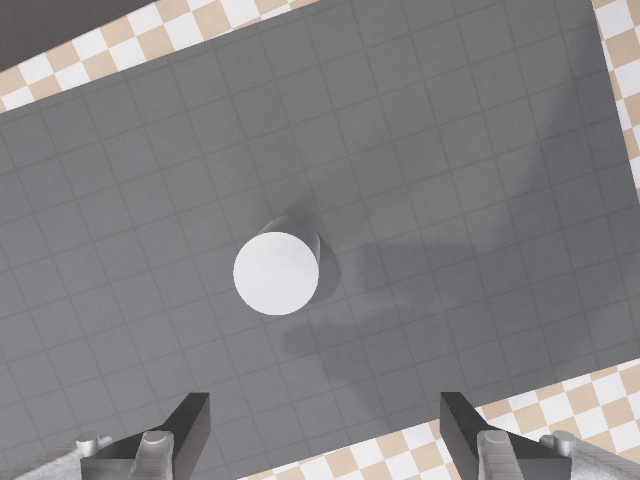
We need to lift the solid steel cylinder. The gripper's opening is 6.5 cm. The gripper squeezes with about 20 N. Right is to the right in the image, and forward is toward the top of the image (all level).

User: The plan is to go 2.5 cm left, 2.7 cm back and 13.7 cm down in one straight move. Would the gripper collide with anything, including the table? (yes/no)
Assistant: no
